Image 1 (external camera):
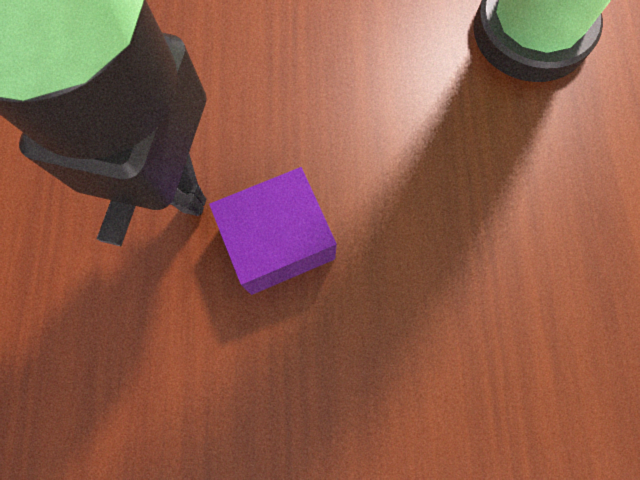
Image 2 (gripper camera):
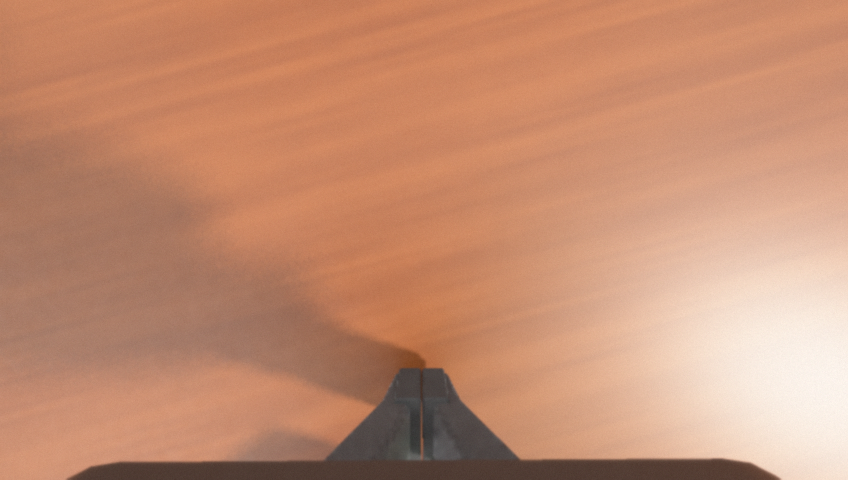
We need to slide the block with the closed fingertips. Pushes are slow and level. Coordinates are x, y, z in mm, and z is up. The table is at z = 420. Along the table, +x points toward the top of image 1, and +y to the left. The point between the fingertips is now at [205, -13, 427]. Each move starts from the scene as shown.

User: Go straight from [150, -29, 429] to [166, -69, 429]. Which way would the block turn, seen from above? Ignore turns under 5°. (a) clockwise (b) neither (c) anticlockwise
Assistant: c

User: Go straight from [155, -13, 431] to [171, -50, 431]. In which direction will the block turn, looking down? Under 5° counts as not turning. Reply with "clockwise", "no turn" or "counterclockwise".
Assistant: no turn

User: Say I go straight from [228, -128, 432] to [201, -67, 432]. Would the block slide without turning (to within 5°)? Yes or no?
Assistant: No

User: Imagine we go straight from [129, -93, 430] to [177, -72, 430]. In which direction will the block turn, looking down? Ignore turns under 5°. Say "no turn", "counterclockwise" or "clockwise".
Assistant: no turn

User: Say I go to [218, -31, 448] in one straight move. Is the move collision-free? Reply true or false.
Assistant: true

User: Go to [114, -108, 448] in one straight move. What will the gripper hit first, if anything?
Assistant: The block

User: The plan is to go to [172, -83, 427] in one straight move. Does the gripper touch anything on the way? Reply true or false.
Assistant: true
